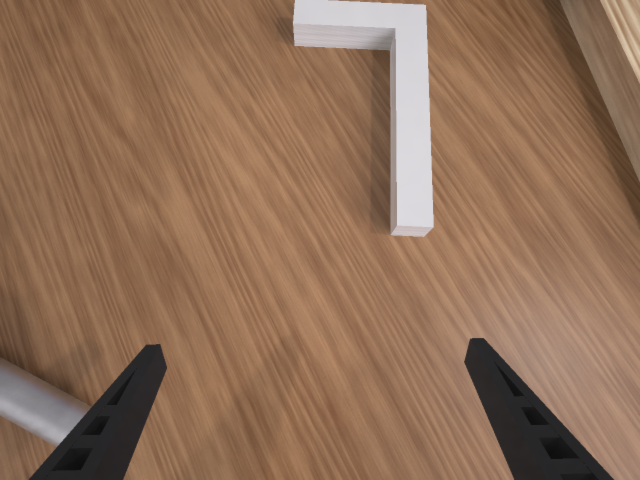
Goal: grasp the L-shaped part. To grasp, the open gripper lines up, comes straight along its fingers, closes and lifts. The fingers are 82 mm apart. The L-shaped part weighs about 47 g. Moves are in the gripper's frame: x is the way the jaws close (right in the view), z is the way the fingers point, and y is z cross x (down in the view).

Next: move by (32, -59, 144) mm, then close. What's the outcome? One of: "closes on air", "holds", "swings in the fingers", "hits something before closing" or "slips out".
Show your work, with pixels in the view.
Open fingertips: (294, 65) and (449, 64)
Their height above the table: 18 mm
Way in: clear.
The fingers overlap it by 2 mm from their tips.
Width at the pads: 16 mm
Once gripped, the pads press on it head-on.
Weight: about 47 g
Center of mass: (388, 86)
The pads can hold that.
Answer: holds
